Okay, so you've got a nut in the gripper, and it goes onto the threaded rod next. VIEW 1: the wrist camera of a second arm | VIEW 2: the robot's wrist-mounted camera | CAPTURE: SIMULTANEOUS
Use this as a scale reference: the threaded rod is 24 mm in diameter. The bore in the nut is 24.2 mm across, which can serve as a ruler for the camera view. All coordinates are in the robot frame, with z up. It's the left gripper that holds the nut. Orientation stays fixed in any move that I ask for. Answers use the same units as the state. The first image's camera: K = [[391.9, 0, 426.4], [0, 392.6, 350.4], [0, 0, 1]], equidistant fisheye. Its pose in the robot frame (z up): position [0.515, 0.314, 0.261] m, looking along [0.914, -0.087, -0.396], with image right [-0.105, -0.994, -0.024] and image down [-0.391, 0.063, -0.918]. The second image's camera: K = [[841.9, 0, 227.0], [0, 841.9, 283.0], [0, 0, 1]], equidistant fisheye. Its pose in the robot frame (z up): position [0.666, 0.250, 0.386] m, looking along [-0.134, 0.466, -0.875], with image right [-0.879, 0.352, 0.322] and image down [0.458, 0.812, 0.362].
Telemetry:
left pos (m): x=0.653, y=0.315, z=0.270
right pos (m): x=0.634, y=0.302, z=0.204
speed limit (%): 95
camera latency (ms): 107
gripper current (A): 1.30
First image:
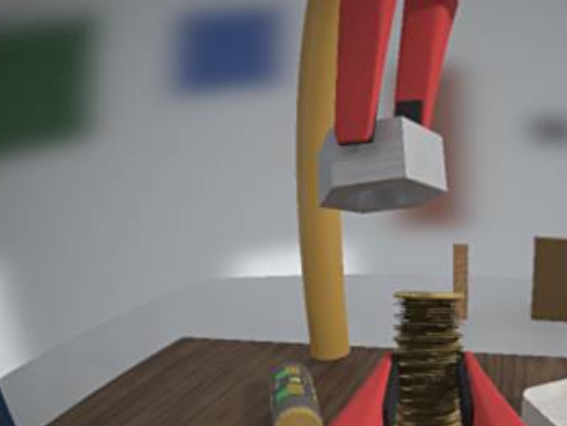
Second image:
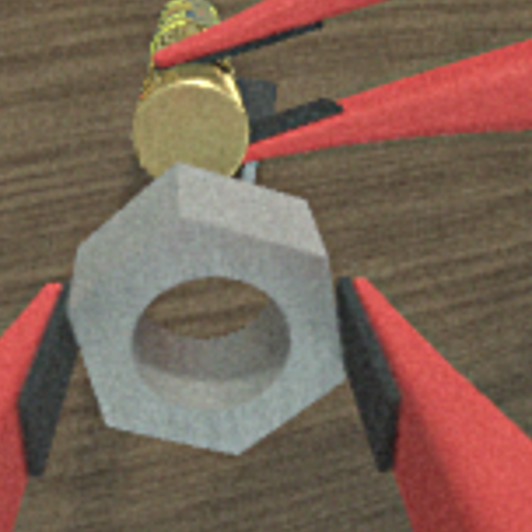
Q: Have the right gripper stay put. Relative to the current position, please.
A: x=0.000, y=0.000, z=0.000
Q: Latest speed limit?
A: 95%
